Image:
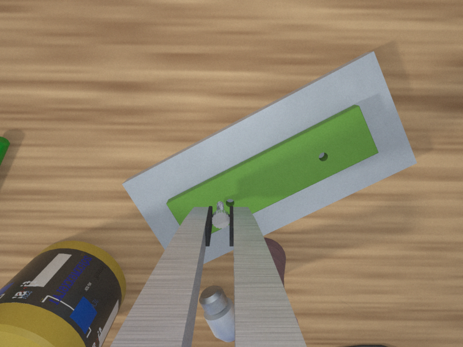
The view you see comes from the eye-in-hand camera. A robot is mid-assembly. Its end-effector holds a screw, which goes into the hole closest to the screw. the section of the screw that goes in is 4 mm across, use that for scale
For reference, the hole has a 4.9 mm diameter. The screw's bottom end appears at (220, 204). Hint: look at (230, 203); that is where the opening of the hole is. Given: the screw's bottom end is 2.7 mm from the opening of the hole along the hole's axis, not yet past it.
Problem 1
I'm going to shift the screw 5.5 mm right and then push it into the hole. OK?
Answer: Not yet. Tilt the screw's back end 3° left and 5° towards the camera, pivoting on its tip. Then make that move, and push it straight in.
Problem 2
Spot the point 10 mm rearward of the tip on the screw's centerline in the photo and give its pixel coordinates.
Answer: (220, 212)
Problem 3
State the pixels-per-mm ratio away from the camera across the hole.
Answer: 1.6
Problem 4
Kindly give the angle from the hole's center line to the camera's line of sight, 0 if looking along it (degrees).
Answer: 21
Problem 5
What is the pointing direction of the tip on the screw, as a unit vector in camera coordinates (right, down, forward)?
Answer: [-0.05, -0.37, 0.93]
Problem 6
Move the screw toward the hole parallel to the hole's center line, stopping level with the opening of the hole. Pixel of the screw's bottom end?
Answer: (220, 202)
